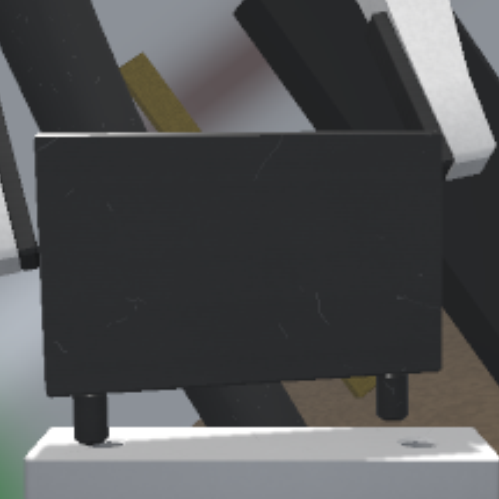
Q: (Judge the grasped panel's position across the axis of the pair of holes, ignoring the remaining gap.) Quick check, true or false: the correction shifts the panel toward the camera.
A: True

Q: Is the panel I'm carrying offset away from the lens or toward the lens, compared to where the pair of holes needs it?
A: It's offset away from the lens.

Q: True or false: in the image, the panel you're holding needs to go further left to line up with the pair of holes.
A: False

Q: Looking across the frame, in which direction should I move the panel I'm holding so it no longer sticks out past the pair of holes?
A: To the right.

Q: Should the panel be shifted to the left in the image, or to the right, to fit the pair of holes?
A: It should be shifted to the right.
